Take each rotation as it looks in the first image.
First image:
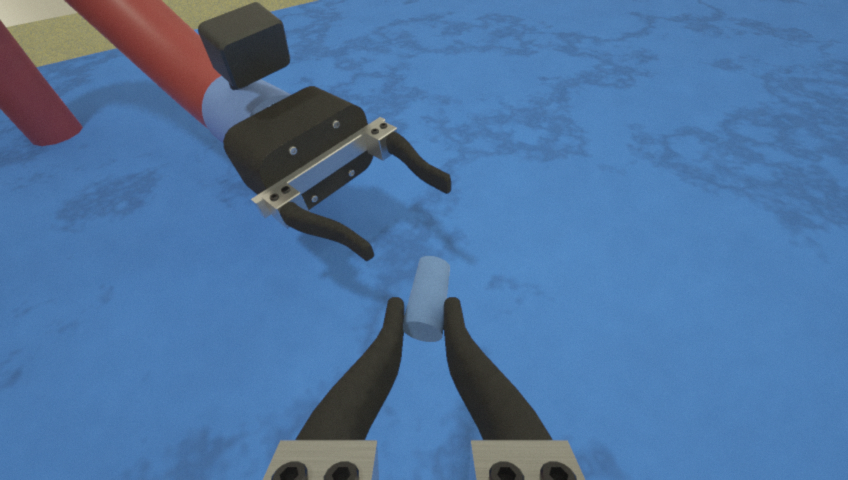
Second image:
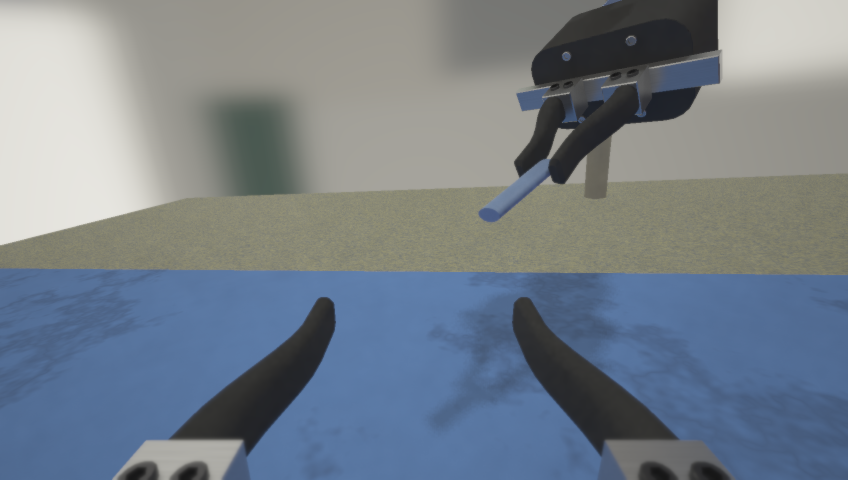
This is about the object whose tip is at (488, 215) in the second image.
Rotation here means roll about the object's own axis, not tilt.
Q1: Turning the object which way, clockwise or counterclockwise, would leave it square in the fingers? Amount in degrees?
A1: Counterclockwise, 14°

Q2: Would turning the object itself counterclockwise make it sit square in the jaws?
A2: Yes
